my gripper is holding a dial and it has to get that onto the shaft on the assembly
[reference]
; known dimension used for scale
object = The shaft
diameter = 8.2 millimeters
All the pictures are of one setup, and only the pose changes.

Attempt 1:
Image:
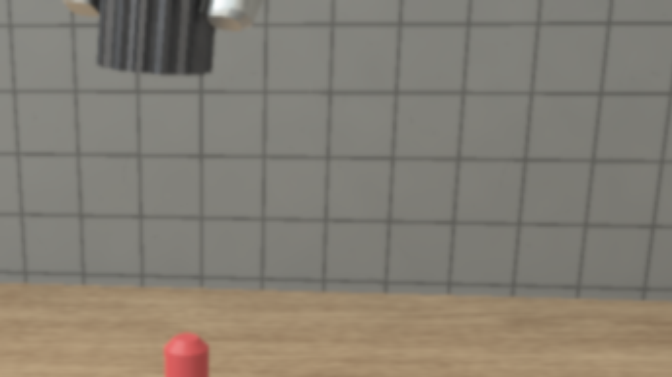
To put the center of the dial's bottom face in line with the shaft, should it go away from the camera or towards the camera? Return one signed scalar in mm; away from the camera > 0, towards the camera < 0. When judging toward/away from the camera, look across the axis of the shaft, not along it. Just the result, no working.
-2.5
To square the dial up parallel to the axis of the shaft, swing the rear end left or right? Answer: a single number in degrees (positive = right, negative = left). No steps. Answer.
-5

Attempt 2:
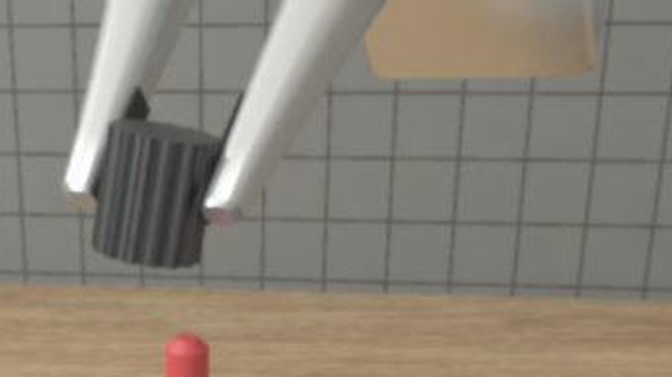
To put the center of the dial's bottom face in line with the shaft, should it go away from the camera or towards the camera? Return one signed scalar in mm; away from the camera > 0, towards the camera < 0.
0.0
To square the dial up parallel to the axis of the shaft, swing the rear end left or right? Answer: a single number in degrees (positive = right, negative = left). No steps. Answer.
-10

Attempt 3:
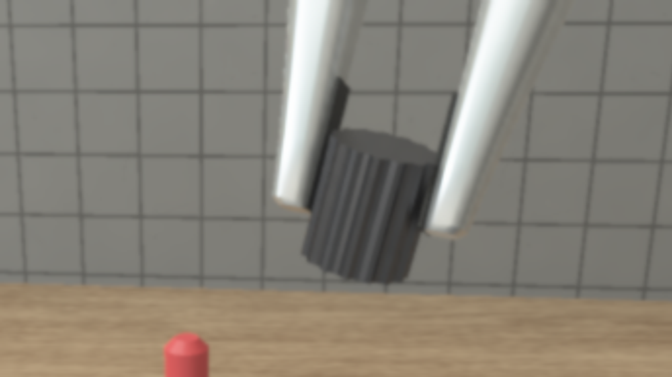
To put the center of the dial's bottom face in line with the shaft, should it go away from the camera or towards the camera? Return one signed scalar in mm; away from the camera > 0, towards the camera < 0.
-4.3
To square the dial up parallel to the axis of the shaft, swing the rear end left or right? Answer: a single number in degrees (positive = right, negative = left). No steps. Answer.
-12

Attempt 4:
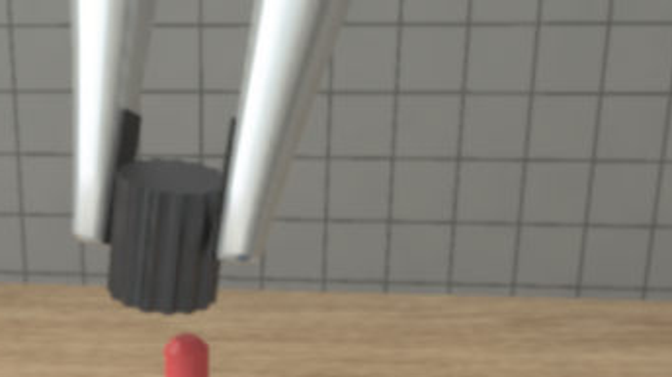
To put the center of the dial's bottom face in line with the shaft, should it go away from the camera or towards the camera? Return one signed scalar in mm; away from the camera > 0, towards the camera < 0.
2.7
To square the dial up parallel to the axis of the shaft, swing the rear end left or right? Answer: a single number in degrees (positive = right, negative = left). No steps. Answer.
-6

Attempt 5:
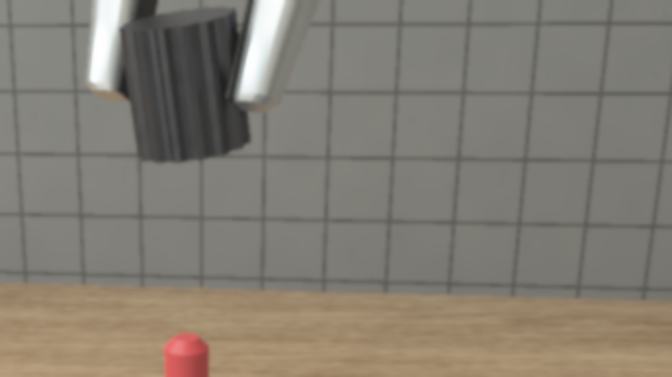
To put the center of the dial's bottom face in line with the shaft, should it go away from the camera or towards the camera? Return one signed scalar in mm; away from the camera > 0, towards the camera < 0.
0.4
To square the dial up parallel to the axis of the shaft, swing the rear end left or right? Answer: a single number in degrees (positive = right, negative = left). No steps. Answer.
7

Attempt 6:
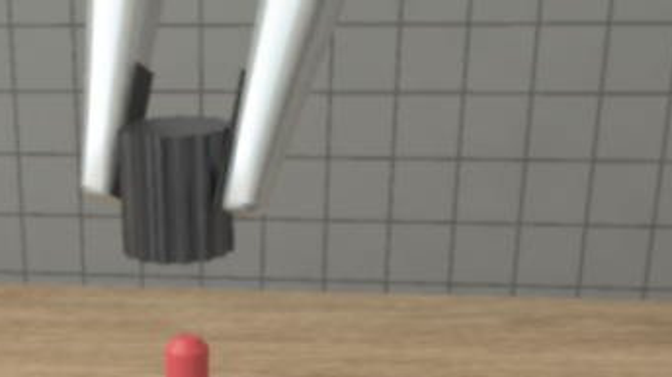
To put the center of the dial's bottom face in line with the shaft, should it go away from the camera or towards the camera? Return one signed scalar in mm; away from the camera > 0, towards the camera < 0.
1.2
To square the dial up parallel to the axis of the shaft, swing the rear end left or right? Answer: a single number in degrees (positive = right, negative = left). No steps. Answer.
1

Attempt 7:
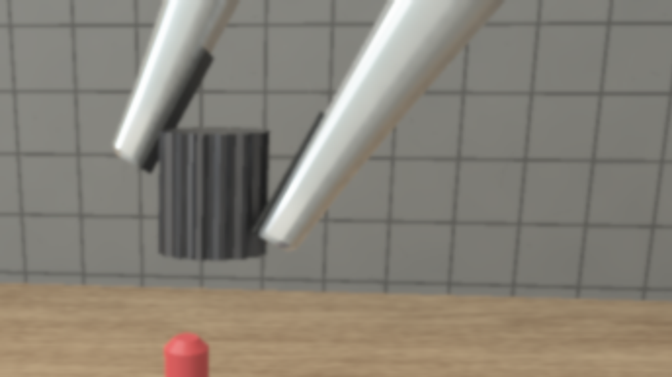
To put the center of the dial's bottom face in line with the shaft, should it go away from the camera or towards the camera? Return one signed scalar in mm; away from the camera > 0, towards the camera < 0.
-5.8
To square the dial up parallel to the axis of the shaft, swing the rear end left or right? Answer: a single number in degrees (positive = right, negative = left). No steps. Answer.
-1

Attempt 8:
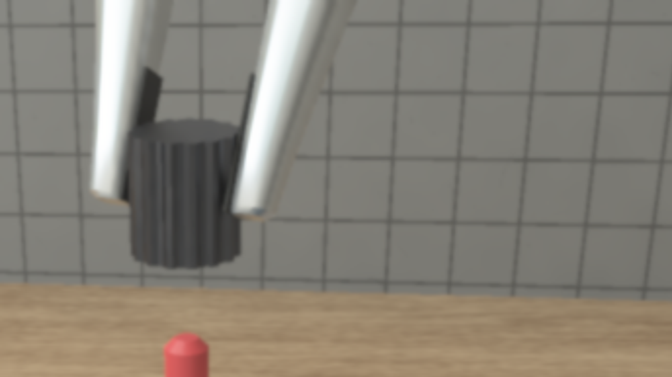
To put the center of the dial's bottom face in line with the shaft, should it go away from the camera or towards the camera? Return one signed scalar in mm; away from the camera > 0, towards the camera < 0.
0.0
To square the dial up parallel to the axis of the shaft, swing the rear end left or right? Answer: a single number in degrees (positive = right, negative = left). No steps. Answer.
0
